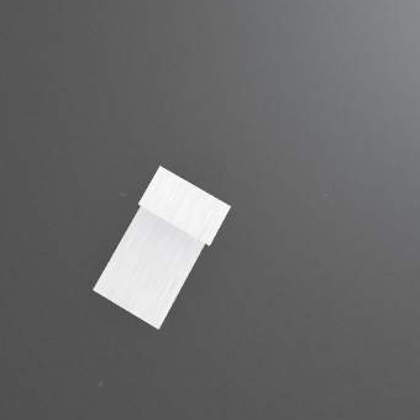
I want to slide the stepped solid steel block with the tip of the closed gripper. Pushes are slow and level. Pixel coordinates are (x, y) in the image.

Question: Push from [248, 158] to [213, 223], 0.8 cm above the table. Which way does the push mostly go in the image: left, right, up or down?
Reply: down

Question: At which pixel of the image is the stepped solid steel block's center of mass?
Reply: [170, 229]

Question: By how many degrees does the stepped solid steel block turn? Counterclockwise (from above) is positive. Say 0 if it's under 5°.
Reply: -23
